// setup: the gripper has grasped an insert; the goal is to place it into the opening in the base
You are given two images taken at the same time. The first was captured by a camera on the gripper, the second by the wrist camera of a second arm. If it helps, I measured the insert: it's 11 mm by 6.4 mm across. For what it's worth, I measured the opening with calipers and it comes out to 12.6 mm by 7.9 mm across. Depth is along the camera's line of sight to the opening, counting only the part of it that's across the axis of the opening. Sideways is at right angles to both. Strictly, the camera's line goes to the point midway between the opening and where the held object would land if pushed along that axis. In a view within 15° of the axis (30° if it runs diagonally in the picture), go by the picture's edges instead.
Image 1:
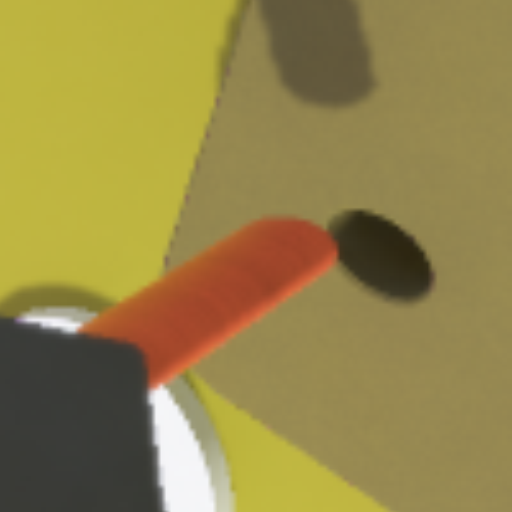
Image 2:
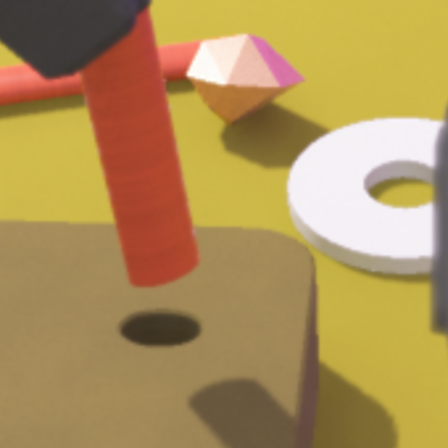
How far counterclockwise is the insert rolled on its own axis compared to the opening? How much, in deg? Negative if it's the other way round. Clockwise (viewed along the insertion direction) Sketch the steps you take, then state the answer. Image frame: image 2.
Across its tip, its midline runs from (130, 282) to (198, 256)
Matched to the opening, that would run from (128, 270) to (200, 268)
So it's rolled about 30° counterclockwise
Final answer: 30
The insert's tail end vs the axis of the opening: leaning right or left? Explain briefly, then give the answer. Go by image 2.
Tip at (164, 269)
30 mm back along its center line: (128, 107)
If it were straight, that would be at (147, 101)
The difference has a component of 19.4 px left
At about 7.47 px/mm, that's 19.4 / 7.47 = 2.6 mm
Its tail end leans asin(2.6 / 30) = 5° that way, so its tip points right
Final answer: left
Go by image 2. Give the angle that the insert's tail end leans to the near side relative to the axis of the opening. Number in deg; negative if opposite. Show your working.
If it were straight, the insert would be seen about 51° from end-on
It's seen about 49° from end-on
Its tail end leans 51 - 49 = 2° to the near side, so its tip points to the far side
Final answer: 2
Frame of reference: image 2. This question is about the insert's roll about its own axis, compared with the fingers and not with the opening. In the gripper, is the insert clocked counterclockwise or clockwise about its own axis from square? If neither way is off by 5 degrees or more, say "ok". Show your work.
Across its tip, its midline runs from (130, 282) to (198, 256)
Square in the fingers, that would run from (128, 270) to (200, 268)
So it's rolled about 30° counterclockwise
Final answer: counterclockwise
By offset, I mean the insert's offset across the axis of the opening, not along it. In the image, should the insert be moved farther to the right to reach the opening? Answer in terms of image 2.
No
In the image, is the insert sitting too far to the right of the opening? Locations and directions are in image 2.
Yes
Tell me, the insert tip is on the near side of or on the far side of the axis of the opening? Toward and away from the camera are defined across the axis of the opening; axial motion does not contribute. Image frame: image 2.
near side
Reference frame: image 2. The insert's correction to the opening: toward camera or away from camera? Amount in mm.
Away from camera, 5.7 mm.
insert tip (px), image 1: (284, 248)
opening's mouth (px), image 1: (376, 255)
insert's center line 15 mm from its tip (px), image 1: (206, 299)
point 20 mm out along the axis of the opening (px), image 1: (269, 320)
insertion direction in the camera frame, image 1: [0.63, -0.29, 0.72]
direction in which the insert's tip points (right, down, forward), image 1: [0.56, -0.29, 0.77]
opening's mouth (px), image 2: (161, 327)
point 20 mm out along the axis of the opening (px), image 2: (150, 227)
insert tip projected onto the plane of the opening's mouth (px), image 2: (172, 350)
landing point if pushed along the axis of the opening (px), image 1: (372, 199)
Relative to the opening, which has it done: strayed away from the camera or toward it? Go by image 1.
toward
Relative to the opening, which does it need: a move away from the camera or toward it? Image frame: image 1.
away
